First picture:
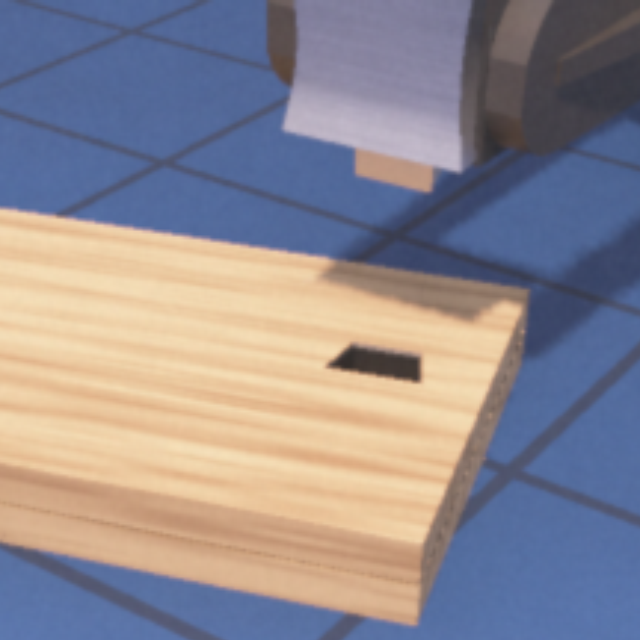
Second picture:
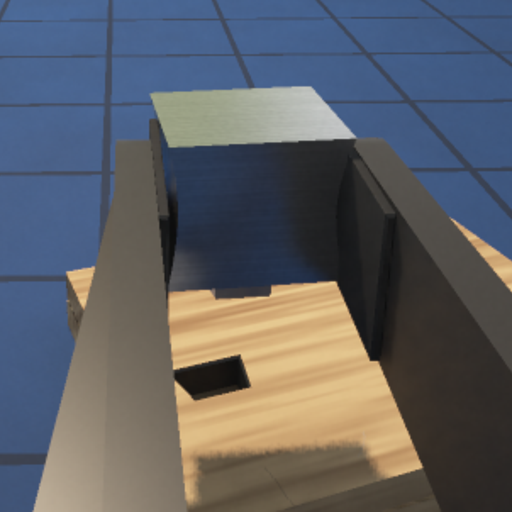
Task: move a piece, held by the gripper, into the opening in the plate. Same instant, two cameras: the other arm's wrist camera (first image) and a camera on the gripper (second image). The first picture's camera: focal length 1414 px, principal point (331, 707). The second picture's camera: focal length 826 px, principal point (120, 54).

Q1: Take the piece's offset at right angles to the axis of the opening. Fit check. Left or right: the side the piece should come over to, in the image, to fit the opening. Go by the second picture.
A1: Left
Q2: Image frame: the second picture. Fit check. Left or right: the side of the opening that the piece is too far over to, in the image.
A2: Right
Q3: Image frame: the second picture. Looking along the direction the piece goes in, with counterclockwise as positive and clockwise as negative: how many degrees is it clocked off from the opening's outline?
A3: -13°
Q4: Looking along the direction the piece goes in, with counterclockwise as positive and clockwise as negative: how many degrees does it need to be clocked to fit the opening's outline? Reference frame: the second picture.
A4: 13°
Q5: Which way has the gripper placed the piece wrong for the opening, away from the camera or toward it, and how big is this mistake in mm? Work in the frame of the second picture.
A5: Toward the camera, 7.0 mm.
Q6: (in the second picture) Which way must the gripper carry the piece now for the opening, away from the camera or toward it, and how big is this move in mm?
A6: Away from the camera, 7.0 mm.
